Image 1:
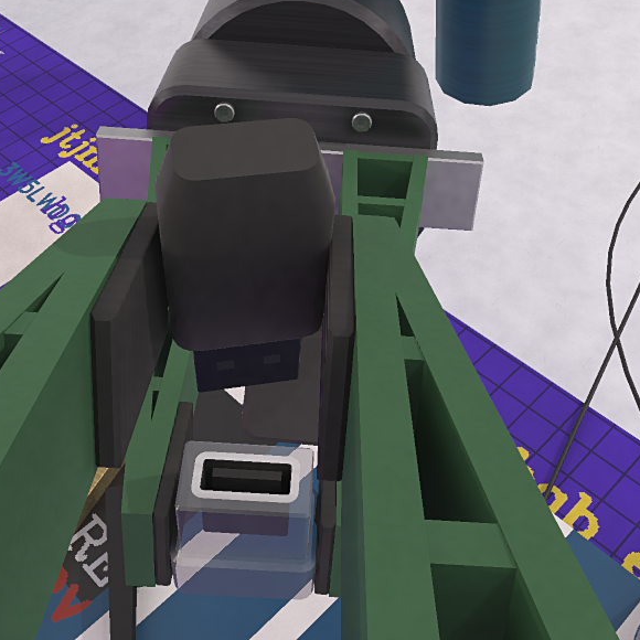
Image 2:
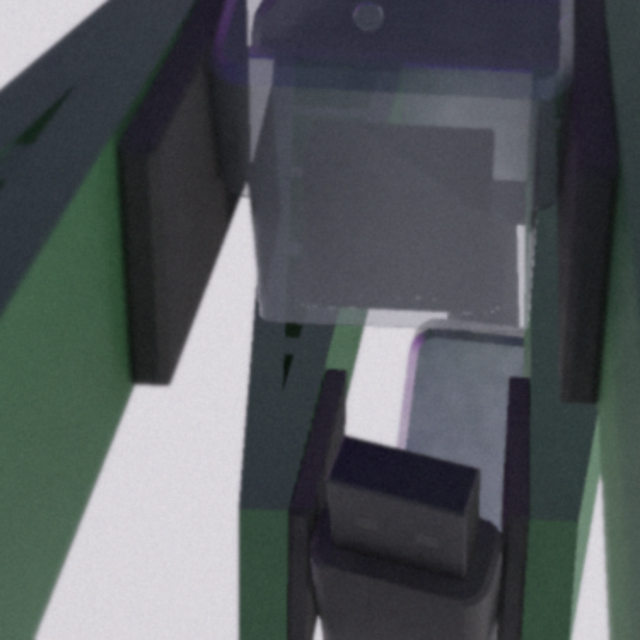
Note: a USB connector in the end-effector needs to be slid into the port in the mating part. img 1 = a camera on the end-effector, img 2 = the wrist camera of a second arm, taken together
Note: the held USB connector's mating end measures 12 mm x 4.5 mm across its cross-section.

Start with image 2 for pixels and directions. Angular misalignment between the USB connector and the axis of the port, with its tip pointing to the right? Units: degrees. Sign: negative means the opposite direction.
-1
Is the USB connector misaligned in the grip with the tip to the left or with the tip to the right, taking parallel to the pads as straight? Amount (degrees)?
1° left
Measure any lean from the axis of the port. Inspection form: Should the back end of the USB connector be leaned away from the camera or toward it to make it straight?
The back end should be leaned 6° toward the camera.
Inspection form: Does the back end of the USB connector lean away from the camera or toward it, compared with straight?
The back end leans 6° away from the camera.
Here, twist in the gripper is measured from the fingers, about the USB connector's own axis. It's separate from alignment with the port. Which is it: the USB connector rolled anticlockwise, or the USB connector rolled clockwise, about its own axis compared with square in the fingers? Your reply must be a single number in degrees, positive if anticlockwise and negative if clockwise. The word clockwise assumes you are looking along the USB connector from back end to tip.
+13
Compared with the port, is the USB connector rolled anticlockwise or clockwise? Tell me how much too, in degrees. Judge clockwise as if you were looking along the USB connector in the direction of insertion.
13° anticlockwise
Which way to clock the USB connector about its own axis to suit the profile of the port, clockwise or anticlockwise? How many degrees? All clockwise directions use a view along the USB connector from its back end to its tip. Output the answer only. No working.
13° clockwise
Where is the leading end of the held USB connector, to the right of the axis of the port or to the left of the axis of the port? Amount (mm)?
0 mm
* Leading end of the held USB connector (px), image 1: (246,370)
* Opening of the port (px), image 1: (246,476)
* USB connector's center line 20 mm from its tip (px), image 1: (245,271)
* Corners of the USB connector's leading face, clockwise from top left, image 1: (193,361), (292,348), (298,380), (197,393)
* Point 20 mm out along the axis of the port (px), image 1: (245,393)
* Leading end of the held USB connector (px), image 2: (403,473)
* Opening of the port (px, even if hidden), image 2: (401,270)
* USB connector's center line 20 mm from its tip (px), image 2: (408,582)
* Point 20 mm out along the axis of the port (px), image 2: (402,438)
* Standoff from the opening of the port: 25 mm
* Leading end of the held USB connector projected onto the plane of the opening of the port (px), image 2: (402,272)
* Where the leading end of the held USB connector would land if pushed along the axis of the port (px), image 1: (247,476)
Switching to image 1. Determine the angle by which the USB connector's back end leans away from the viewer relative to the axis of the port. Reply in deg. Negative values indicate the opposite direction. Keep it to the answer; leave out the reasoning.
-6
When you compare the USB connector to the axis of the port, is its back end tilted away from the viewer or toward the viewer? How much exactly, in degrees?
6° toward
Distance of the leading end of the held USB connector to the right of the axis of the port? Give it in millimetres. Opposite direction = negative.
0
